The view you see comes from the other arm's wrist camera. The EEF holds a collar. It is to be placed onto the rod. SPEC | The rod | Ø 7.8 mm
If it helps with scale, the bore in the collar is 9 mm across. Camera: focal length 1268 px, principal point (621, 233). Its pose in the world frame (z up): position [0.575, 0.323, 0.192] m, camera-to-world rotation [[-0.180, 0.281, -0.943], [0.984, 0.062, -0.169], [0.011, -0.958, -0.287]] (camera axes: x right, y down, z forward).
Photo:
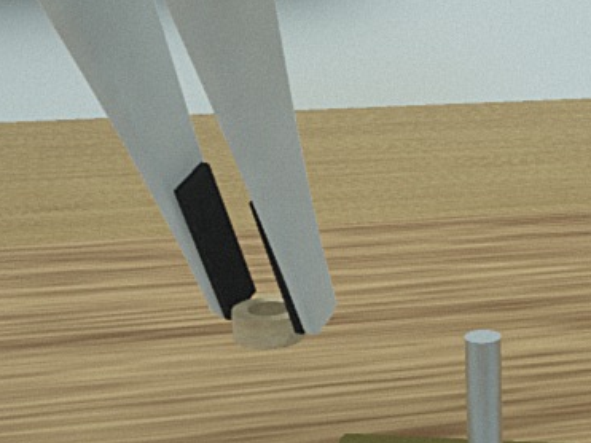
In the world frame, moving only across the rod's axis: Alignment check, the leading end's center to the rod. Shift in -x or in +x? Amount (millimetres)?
-x, 10.2 mm
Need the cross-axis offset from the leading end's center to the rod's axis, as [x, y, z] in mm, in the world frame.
[-10.2, 43.7, 0.0]
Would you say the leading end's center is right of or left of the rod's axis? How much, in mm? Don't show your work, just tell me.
left, 44.4 mm
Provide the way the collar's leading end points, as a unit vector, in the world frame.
[0.00, -0.02, -1.00]
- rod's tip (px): (482, 336)
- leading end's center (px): (270, 336)
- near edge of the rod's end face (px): (484, 343)
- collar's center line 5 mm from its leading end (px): (269, 314)
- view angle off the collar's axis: 69°
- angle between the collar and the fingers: 24°
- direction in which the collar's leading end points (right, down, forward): [-0.03, 0.96, 0.29]
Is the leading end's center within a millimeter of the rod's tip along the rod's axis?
yes
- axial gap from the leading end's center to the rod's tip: 0.3 mm
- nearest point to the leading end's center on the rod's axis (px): (482, 335)
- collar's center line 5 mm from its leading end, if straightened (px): (268, 314)
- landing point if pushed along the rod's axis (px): (270, 337)
